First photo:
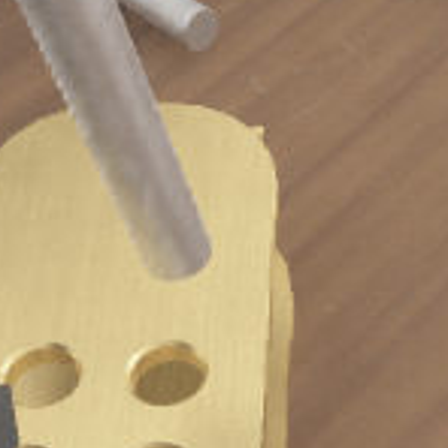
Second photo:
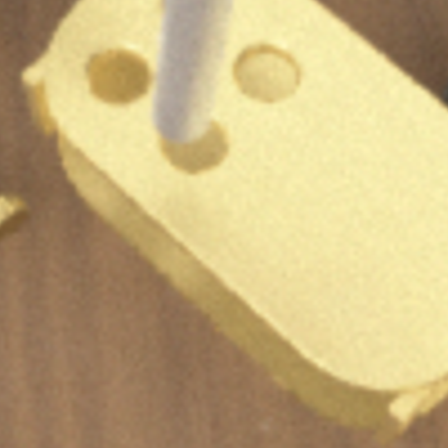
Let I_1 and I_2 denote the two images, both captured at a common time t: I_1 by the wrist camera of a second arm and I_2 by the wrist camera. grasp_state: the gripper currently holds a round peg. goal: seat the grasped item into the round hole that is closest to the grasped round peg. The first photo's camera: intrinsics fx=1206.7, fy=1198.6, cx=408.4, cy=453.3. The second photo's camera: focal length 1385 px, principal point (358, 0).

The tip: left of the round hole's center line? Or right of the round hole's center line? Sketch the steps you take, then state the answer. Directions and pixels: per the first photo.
Tip at (177, 254), round hole at (166, 372)
Gap along the axis ≈ 22.4 mm
Pushed straight in, it lands at (203, 359)
Its miss has a component of 38.8 px right
Scale that way ≈ 6.98 px/mm
Offset = 38.8 / 6.98 = 5.6 mm
So: Right
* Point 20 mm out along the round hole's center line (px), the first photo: (140, 280)
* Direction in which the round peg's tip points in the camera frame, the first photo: [0.13, 0.54, 0.83]
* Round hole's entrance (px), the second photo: (194, 140)
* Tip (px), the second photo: (181, 116)
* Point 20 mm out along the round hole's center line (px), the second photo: (193, 91)
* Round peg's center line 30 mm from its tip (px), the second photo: (197, 9)
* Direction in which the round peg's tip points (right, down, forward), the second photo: [-0.18, 0.55, 0.81]
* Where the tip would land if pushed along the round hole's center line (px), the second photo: (183, 169)
